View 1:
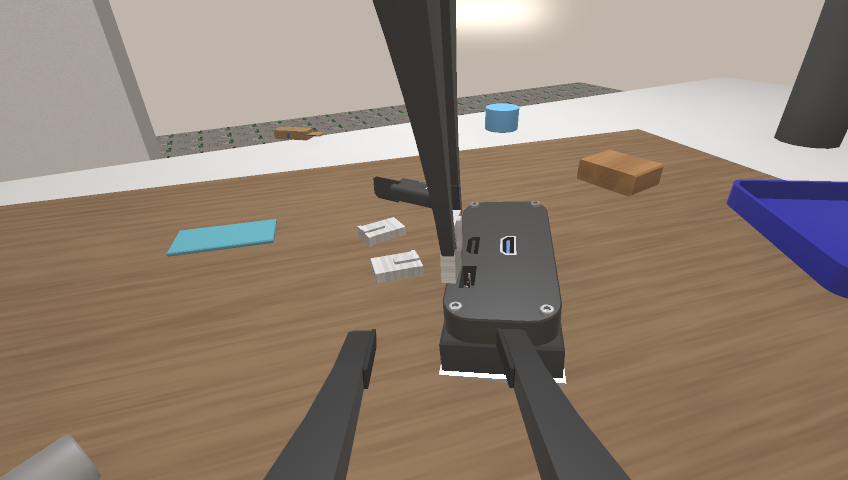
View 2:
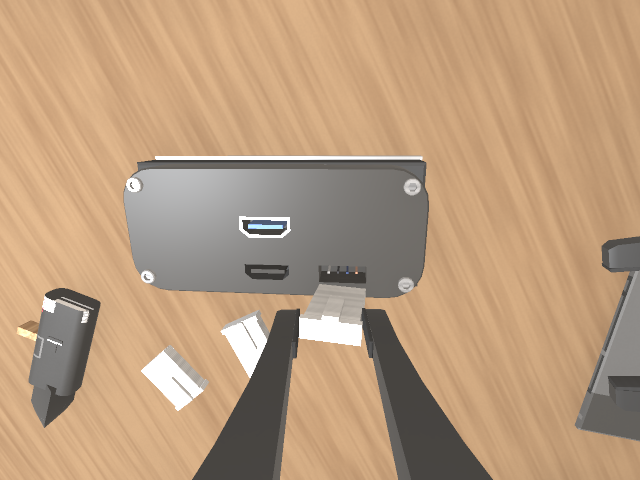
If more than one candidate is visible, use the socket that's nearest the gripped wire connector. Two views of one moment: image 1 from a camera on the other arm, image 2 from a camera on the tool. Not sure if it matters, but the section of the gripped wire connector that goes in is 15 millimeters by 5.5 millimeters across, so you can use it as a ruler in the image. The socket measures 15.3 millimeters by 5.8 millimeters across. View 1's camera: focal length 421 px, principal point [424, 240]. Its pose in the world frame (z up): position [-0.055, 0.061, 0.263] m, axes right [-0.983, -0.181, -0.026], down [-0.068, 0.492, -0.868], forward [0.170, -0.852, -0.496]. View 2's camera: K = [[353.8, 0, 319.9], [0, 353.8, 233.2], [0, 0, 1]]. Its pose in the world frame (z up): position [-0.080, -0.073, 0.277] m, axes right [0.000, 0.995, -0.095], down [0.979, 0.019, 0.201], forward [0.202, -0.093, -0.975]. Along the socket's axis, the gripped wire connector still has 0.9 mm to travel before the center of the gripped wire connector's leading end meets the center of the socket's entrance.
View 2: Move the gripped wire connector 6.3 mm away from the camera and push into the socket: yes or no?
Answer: No. That move goes the wrong way. Tilt the gripped wire connector's back end 6° right, pivoting on its tip. Move the gripped wire connector 6.3 mm toward the camera. Then push it straight in.

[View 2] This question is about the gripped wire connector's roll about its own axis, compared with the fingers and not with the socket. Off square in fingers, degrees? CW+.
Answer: +2°

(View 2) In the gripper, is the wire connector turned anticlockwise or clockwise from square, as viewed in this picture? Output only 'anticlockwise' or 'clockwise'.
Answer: clockwise

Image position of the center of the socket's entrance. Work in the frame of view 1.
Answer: [468, 276]

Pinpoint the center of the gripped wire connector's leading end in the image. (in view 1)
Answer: [451, 274]

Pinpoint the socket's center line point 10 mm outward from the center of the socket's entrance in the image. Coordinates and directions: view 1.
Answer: [466, 254]

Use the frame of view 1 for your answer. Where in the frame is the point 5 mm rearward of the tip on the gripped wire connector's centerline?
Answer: [451, 263]

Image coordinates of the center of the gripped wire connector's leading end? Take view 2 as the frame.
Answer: [342, 293]

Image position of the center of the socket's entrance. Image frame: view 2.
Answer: [342, 274]

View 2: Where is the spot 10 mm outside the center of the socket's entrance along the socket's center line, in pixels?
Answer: [341, 287]

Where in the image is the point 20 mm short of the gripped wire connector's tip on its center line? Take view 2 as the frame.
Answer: [332, 324]

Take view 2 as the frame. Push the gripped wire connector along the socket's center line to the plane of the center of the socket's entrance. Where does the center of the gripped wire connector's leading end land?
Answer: [342, 292]

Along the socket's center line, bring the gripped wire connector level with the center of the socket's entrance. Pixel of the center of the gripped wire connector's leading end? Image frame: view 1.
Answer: [452, 276]

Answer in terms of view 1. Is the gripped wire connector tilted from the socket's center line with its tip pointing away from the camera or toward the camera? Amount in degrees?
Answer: Toward, 5°
